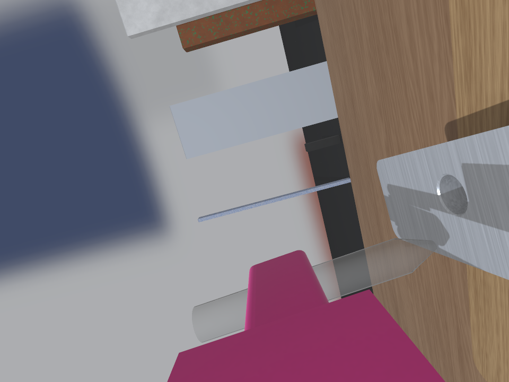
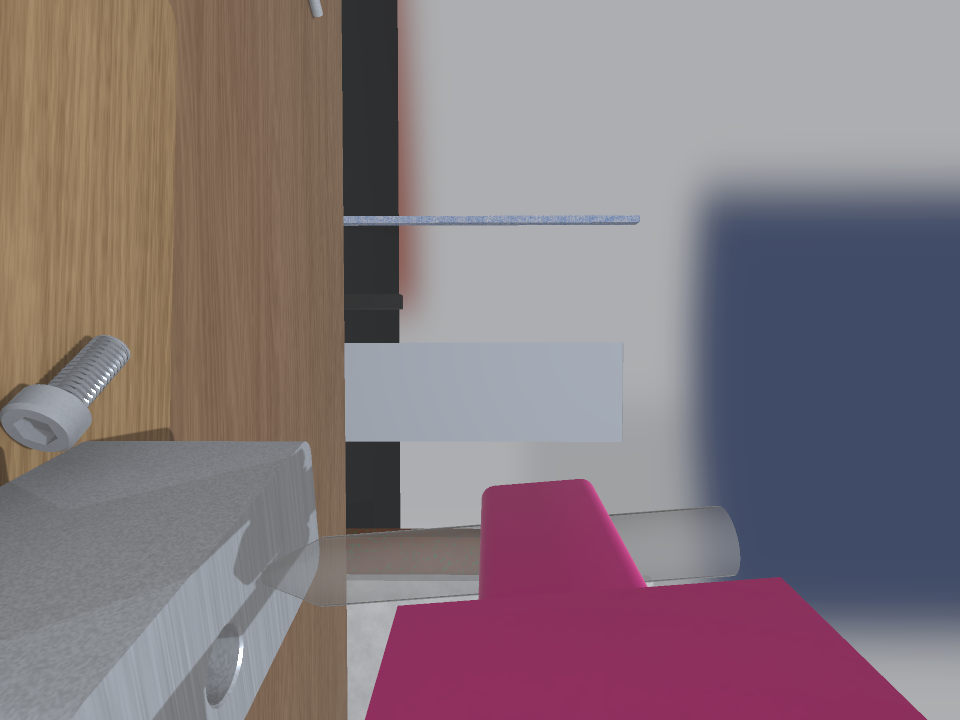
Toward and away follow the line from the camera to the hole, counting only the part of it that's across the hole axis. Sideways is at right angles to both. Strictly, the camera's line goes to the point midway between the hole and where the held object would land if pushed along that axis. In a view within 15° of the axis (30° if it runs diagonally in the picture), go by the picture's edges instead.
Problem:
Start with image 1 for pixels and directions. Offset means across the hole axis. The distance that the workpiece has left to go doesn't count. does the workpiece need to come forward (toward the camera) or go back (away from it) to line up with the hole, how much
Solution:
forward, 8 mm
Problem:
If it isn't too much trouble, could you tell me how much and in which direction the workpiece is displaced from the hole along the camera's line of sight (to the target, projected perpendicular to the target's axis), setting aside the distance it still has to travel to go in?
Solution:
8 mm away from the camera
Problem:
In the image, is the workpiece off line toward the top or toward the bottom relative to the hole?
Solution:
Toward the bottom
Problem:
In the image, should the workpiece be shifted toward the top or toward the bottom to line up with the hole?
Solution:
Toward the top
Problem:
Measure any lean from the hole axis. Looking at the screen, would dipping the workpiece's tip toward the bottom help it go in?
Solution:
Yes
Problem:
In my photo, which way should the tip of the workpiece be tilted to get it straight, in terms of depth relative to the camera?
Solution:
Away from the camera
